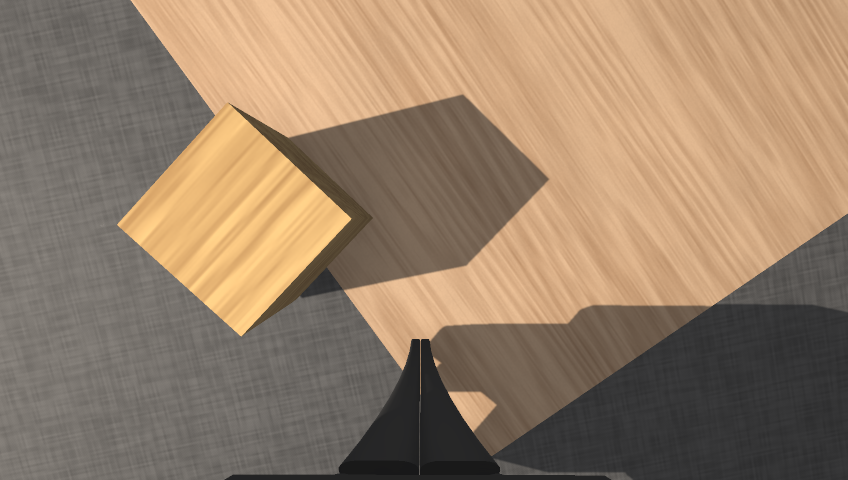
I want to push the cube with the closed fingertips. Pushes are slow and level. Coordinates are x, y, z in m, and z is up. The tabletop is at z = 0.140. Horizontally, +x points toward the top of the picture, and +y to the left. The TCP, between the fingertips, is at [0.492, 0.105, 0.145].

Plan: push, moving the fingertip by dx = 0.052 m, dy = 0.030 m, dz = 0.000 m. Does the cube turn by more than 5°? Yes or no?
Yes
